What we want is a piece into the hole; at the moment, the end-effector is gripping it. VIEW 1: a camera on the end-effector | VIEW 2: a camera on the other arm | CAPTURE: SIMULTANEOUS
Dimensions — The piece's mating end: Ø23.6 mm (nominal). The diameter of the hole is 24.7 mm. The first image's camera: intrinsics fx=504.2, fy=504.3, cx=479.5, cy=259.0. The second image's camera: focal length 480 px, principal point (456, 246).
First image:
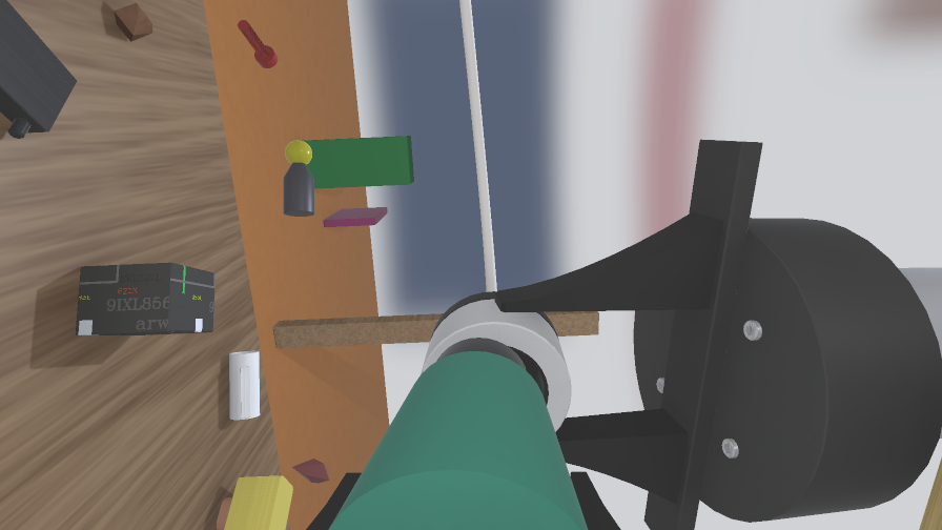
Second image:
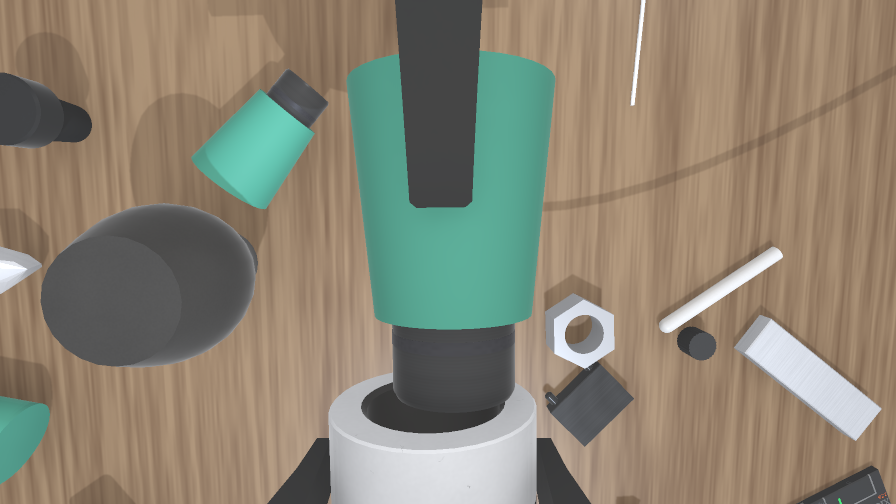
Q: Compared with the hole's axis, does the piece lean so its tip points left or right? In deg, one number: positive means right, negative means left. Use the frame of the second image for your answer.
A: 0
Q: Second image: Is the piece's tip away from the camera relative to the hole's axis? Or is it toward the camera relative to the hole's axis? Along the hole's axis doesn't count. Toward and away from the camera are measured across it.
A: away
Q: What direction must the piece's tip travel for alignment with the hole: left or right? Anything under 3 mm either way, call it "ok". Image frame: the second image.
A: left
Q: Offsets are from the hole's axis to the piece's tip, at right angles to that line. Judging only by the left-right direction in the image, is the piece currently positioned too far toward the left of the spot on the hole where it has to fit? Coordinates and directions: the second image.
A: No
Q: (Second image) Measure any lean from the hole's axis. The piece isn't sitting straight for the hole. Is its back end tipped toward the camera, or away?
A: Away
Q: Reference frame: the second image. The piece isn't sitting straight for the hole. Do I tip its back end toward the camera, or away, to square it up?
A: Toward
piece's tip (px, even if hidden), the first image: (480, 380)
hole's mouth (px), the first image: (494, 393)
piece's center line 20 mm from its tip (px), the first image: (475, 427)
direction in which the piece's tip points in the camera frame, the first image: [0.05, -0.26, 0.96]
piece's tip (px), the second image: (454, 390)
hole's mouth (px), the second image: (433, 400)
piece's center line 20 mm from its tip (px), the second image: (453, 288)
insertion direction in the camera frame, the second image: [0.01, 1.00, 0.07]
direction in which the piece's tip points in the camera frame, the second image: [0.01, 1.00, 0.05]
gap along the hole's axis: 0.5 mm
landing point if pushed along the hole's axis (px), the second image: (454, 392)
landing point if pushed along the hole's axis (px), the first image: (480, 379)
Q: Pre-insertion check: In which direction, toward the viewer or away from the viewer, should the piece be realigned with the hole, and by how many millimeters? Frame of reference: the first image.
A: Away from the viewer, 3.9 mm
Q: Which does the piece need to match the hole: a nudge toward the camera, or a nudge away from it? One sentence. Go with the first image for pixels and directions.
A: It needs a nudge away from the camera.
